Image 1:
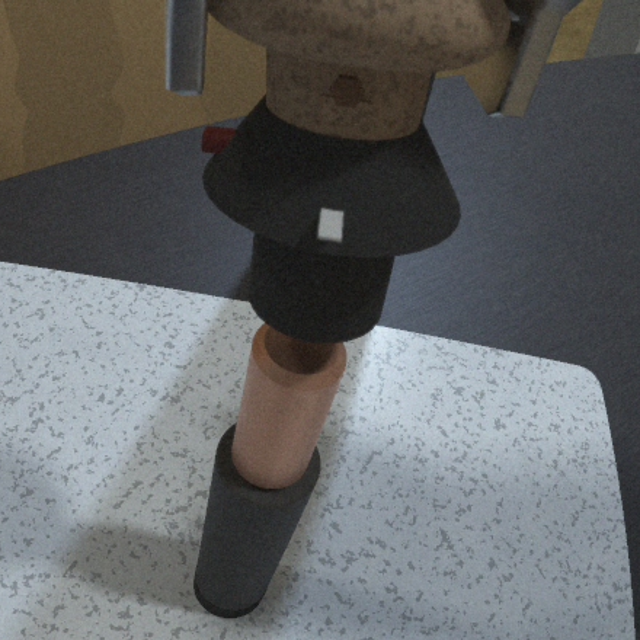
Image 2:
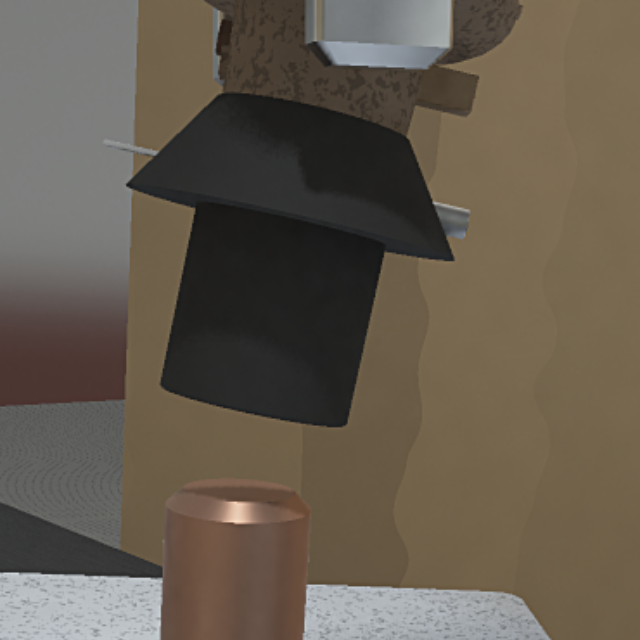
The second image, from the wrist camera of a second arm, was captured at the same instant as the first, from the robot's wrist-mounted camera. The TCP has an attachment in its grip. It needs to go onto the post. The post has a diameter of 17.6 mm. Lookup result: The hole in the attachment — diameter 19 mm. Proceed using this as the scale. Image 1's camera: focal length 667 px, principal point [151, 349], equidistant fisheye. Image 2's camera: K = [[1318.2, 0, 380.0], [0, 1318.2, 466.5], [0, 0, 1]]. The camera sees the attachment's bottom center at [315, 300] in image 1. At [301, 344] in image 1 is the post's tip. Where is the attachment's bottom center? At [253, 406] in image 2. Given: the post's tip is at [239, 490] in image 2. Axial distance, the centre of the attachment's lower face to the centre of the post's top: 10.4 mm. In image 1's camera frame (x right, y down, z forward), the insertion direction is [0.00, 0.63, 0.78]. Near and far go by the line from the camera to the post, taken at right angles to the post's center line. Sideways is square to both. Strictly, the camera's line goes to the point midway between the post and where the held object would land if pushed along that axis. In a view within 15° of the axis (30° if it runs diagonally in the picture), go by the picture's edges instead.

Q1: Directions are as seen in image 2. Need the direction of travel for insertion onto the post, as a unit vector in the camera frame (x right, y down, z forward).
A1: [-0.07, 0.98, 0.18]

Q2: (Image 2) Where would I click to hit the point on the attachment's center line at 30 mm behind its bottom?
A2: [306, 154]

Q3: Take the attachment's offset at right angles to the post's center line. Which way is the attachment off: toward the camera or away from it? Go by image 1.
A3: Away from the camera, 1.2 mm.

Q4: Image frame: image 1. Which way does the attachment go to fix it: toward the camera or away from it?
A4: Toward the camera, 1.2 mm.

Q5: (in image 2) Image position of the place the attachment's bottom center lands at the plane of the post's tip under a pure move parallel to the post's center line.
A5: [249, 491]

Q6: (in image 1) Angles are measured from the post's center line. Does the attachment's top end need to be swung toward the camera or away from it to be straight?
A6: The top end needs to be swung toward the camera.

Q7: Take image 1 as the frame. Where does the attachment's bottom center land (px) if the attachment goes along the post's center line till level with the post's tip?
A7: [304, 339]

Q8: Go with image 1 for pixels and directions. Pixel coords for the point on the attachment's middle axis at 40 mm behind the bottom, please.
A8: [347, 68]

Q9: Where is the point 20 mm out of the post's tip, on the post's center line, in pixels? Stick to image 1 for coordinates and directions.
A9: [323, 262]

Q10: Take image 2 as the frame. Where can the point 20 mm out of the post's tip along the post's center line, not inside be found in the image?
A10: [248, 324]

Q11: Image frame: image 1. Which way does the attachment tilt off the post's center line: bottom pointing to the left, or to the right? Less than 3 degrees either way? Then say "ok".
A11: Right

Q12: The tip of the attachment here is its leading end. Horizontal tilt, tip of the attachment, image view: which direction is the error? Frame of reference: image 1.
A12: Right
